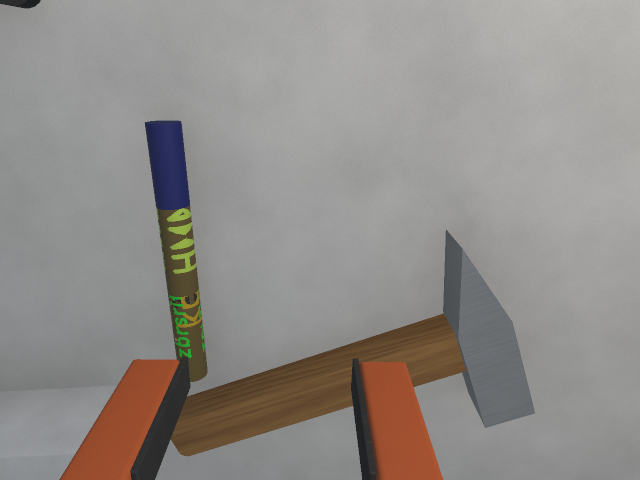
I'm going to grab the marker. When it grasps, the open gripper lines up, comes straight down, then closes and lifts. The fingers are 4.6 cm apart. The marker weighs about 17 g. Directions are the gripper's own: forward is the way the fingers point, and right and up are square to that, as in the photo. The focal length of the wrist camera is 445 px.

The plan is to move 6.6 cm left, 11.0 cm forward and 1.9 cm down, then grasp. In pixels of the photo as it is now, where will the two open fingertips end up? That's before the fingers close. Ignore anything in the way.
(119, 267) and (207, 269)

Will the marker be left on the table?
No
